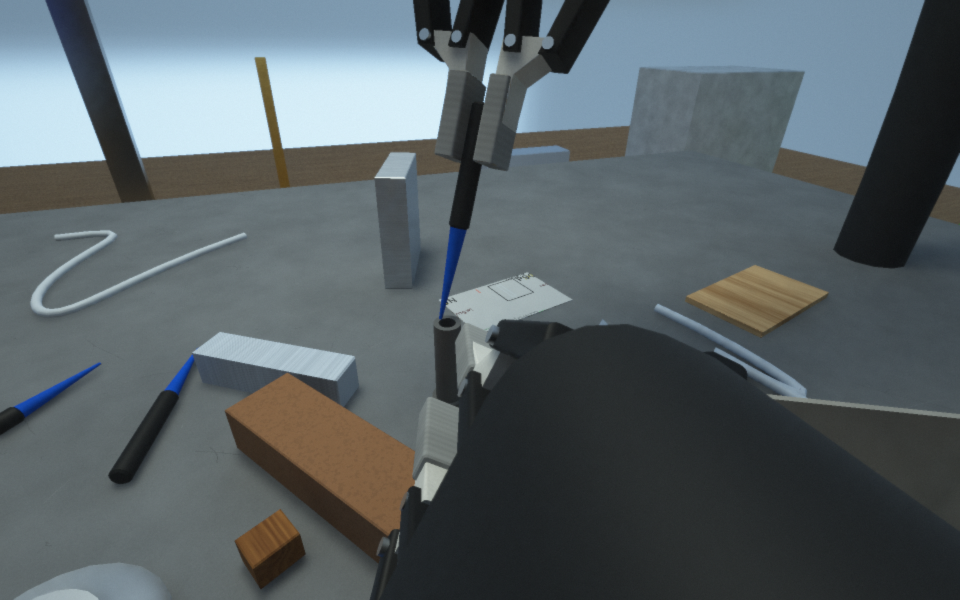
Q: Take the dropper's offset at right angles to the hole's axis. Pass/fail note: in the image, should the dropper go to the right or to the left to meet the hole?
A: To the right
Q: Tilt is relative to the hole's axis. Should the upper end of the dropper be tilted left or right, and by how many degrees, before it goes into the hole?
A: Left, 12 degrees
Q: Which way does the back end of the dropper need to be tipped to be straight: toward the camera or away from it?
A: The back end needs to be tipped toward the camera.
